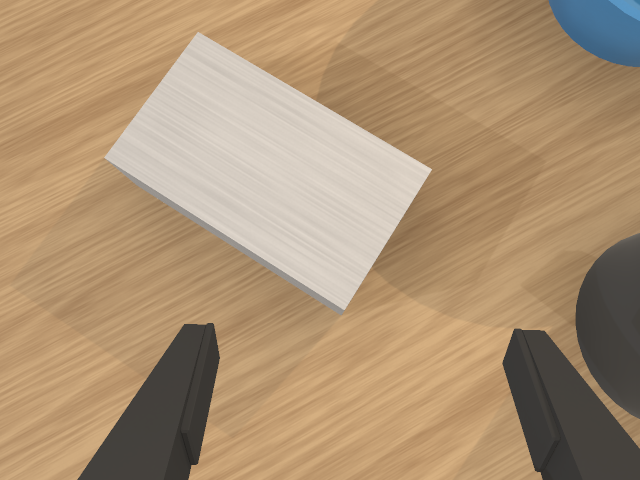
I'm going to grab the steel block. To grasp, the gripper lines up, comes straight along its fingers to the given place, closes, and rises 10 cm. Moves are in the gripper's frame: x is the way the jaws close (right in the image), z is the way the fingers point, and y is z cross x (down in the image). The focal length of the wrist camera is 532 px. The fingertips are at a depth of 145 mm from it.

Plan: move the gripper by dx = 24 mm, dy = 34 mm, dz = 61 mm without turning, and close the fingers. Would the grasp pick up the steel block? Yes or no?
No
